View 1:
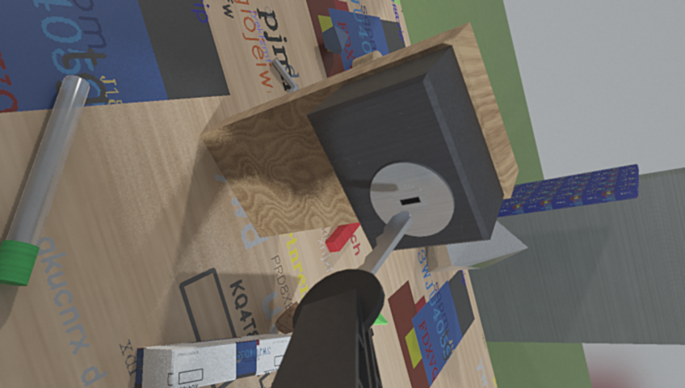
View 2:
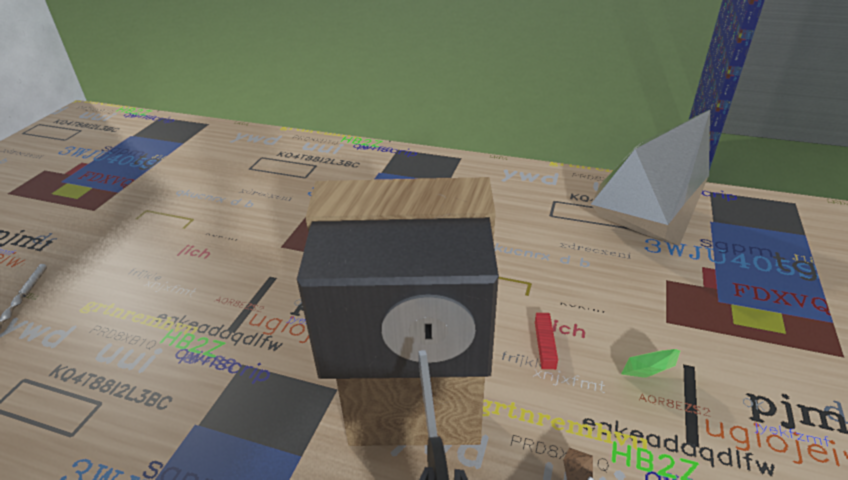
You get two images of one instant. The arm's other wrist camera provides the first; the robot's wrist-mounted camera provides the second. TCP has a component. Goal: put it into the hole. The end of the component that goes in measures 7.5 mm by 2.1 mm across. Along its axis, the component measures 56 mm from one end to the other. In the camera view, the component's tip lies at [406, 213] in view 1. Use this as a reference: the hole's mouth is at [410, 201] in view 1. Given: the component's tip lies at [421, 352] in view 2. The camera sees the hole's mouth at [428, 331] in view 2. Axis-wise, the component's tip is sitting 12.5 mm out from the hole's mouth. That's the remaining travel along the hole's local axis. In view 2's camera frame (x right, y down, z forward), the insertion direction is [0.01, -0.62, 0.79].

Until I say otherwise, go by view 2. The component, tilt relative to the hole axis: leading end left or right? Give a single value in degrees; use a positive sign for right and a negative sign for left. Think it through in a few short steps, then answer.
Leading end at [421, 352]
30 mm back along its center line: [433, 446]
If it were straight, that would be at [421, 435]
The difference has a component of 12.3 px right
At about 3.56 px/mm, that's 12.3 / 3.56 = 3.5 mm
Its tail end leans asin(3.5 / 30) = 7° that way, so its leading end points left
So: -7
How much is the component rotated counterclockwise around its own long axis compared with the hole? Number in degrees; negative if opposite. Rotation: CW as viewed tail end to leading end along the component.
-3
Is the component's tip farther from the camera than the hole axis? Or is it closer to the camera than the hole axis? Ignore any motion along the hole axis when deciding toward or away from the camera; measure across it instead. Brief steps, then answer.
View 2: leading end at [421, 352], hole at [428, 331]
View 1: leading end at [406, 213], hole at [410, 201]
Let g be the gap along the axis, d the offset away from view 2's camera, and s the offset to the right in view 2
s ≈ -2.2 mm
In view 2 it looks 6.5 mm out along the axis: 0.73 g + 0.68 d + 0.01 s = 6.5
In view 1 it looks 1.1 mm across the axis (right is positive): -0.7 d + 0.72 s = 1.1
Solving: g = 12.5 mm, d = -3.8 mm
So: Closer
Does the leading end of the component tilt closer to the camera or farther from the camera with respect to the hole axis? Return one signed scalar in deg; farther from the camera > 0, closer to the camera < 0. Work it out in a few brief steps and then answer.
If it were straight, the component would be seen about 49° from end-on
It's seen about 63° from end-on
Its tail end leans 63 - 49 = 14° farther from the camera, so its leading end points closer to the camera
So: -14
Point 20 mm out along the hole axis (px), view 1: [391, 232]
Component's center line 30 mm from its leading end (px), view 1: [359, 276]
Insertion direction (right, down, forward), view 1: [0.43, -0.52, 0.74]
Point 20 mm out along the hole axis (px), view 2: [428, 378]
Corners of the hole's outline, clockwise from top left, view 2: [424, 323], [431, 323], [432, 339], [424, 339]
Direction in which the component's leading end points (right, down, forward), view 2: [-0.11, -0.78, 0.61]
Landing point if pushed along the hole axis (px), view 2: [421, 323]
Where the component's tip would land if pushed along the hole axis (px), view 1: [417, 194]
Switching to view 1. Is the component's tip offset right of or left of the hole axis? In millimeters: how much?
Right, 1.1 mm
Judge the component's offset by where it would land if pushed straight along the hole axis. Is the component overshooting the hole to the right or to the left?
right
